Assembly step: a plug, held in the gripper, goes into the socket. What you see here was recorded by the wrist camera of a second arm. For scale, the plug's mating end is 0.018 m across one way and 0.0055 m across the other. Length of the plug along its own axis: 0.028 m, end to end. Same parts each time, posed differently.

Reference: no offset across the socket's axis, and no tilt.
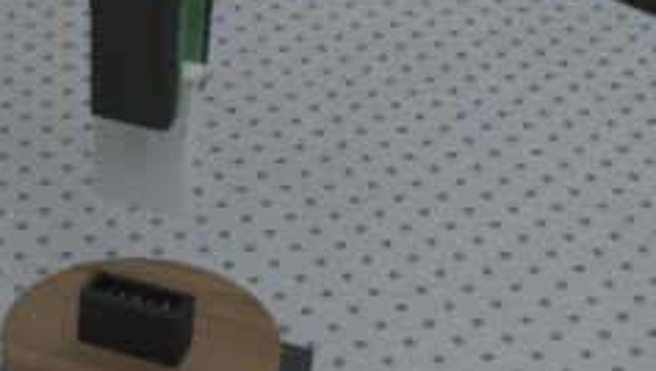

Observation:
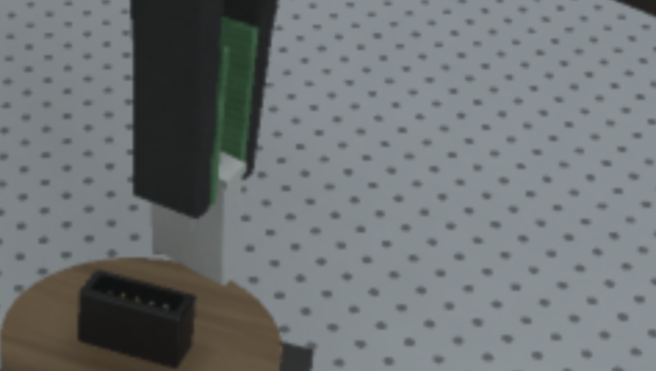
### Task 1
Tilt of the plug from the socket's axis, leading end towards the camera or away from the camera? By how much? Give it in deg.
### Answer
Away, 12°
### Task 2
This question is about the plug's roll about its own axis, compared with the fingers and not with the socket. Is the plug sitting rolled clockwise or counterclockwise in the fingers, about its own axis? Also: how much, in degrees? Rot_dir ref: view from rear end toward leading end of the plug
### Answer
Clockwise, 5°
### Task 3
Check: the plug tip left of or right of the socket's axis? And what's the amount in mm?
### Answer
Right, 11 mm
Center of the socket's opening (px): [137, 292]

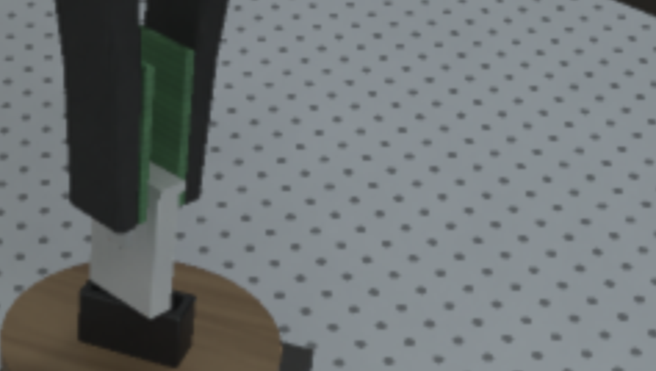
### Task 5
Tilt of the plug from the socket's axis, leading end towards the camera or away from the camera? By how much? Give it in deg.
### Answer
Towards, 2°
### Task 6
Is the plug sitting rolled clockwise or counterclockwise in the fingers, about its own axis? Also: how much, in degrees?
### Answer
0°
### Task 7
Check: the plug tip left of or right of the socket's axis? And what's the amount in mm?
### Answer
Left, 2 mm
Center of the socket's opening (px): [137, 292]

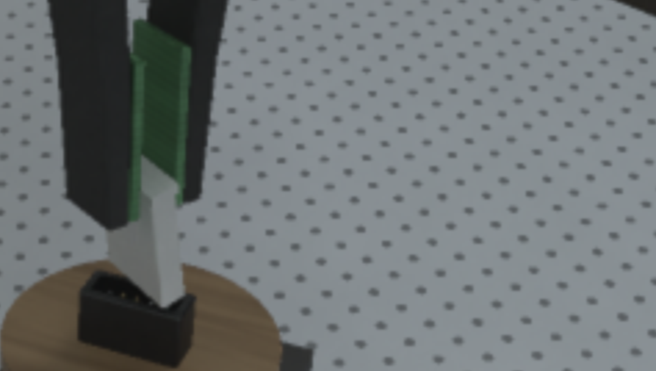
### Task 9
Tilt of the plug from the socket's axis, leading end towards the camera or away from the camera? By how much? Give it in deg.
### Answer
Away, 9°
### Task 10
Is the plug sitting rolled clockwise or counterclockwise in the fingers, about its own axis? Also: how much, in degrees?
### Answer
0°
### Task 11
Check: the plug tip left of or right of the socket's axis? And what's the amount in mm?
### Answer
Right, 2 mm
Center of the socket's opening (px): [137, 292]

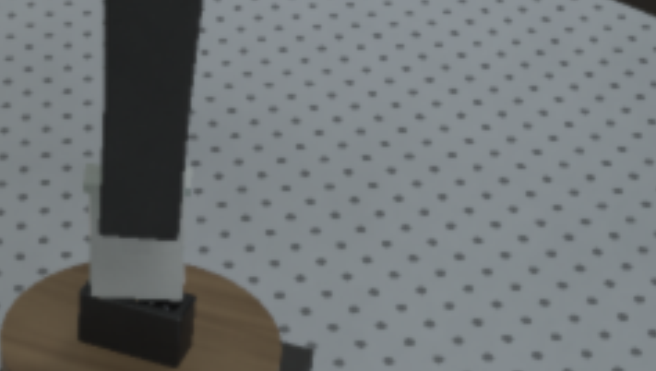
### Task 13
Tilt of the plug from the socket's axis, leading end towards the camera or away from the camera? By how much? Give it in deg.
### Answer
Away, 8°
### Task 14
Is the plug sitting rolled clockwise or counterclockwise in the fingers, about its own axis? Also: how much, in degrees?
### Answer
0°
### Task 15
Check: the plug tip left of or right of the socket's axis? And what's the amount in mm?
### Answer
0 mm
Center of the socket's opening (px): [137, 292]

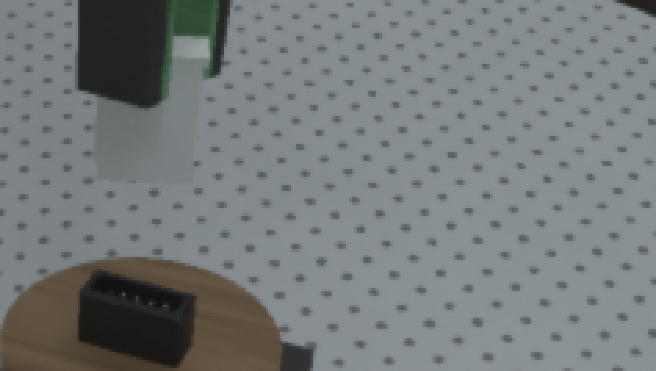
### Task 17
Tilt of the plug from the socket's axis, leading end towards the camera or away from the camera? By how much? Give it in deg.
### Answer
Away, 10°
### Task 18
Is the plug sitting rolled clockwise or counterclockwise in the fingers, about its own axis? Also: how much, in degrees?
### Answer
Counterclockwise, 33°
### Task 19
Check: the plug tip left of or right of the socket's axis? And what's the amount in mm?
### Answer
0 mm
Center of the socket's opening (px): [137, 292]

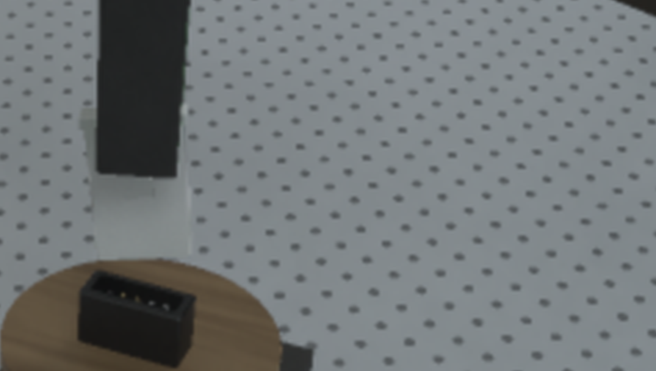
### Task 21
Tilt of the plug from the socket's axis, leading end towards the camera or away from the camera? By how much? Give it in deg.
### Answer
Towards, 9°
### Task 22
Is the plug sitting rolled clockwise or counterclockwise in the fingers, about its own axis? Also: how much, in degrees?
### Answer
0°
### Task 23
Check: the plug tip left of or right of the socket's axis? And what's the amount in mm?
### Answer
Right, 1 mm
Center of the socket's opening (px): [137, 292]

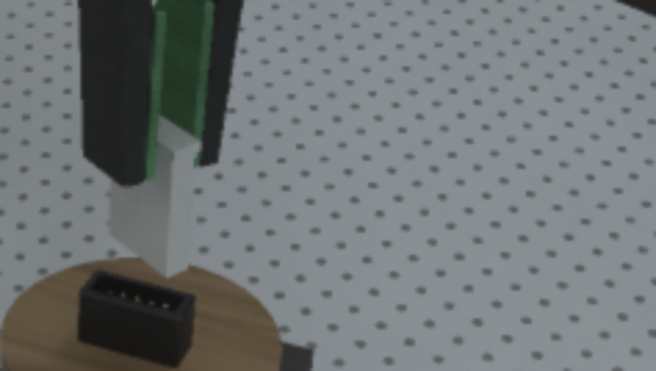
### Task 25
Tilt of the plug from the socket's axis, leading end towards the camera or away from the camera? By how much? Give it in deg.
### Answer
Away, 3°
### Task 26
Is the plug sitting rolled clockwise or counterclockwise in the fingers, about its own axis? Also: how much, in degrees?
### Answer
Counterclockwise, 6°
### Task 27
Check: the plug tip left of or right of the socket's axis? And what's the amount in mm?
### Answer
Right, 2 mm
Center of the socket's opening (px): [137, 292]
